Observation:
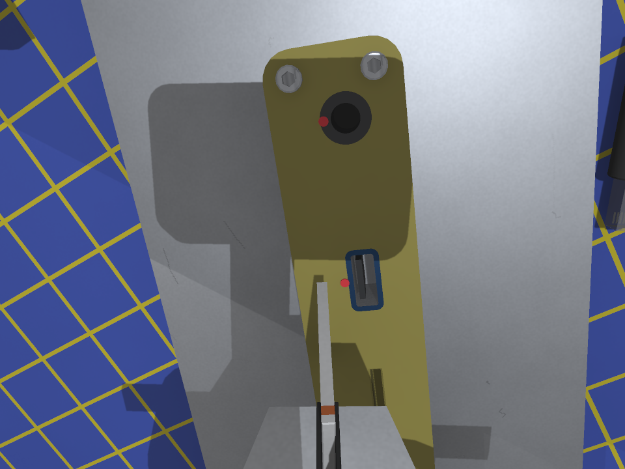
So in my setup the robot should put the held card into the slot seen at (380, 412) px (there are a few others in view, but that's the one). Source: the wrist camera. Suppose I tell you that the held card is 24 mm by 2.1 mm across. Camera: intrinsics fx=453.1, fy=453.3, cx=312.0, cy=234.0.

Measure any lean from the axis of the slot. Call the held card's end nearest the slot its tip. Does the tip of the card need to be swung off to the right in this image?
Yes.
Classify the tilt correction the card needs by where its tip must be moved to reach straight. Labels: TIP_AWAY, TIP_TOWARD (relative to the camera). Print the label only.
TIP_AWAY
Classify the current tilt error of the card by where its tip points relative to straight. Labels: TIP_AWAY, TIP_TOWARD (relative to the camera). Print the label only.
TIP_TOWARD
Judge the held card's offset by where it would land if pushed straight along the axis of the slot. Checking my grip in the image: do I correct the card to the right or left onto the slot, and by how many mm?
Right, 13.9 mm
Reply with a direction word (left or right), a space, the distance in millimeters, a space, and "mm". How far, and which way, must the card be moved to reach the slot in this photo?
right 13.9 mm
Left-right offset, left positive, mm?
13.9 mm
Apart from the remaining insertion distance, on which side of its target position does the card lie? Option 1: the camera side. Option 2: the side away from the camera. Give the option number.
1
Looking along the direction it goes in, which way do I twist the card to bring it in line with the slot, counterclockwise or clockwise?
Twist it 7° counterclockwise.
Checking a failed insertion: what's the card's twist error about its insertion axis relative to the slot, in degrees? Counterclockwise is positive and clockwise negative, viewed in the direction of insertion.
-7°
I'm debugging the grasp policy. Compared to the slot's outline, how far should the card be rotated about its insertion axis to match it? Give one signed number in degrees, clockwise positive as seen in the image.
-7°
